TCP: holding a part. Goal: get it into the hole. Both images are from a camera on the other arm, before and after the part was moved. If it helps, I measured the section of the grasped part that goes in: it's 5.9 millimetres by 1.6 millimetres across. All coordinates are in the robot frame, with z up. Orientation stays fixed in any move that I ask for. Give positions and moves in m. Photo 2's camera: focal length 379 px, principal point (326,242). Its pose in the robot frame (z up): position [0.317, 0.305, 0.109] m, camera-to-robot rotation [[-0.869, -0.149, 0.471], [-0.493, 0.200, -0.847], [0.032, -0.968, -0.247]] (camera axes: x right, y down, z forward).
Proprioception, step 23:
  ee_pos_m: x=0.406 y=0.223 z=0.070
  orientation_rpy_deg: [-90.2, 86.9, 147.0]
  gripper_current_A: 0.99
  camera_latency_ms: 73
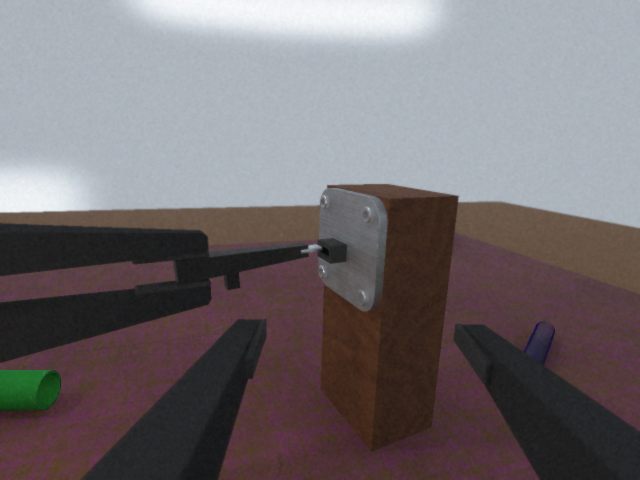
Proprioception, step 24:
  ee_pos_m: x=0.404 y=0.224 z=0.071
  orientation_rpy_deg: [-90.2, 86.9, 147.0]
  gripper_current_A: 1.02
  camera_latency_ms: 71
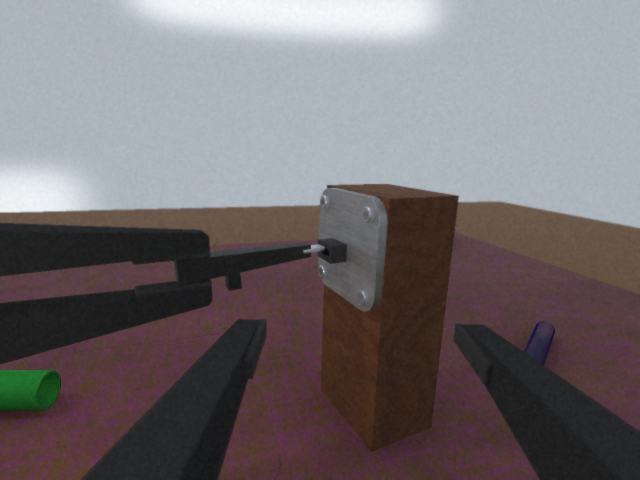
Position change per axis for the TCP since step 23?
x=-0.002 y=0.001 z=0.001
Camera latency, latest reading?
71 ms
